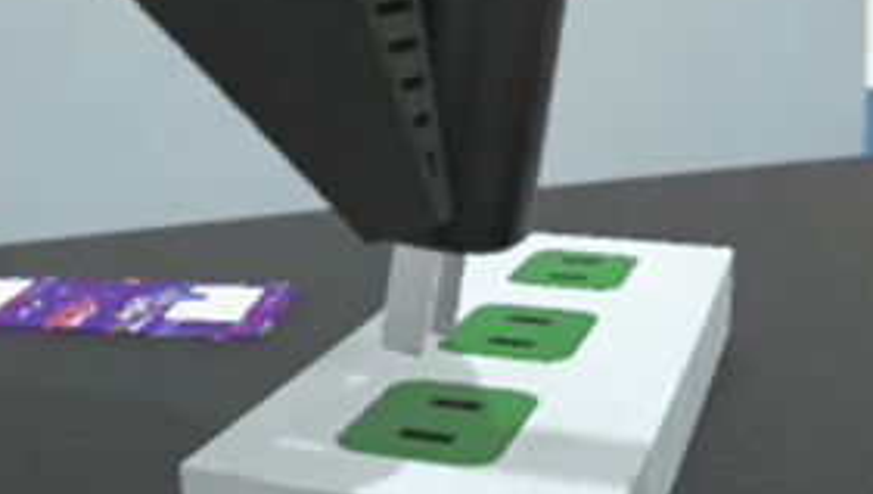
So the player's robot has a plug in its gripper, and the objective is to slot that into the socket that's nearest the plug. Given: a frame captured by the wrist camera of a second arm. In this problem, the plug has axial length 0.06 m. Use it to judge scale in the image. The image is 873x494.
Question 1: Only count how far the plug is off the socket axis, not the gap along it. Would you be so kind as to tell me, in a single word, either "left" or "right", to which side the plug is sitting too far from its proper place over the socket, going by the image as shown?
left
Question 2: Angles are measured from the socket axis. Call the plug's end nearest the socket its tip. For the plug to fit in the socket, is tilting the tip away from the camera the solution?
Yes
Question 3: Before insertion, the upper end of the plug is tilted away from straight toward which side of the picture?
Right
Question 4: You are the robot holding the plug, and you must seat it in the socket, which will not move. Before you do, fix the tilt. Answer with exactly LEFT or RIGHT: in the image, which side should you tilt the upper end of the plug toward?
LEFT
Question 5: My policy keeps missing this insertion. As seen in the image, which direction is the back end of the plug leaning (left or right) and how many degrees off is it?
Right, 9 degrees
